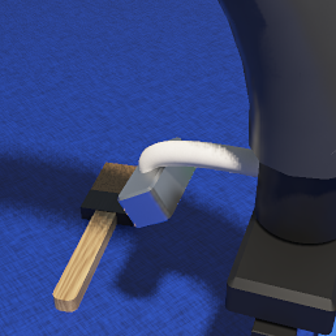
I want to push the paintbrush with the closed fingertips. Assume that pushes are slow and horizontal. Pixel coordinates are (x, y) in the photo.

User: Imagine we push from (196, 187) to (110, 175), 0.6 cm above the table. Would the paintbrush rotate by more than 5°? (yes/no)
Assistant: yes
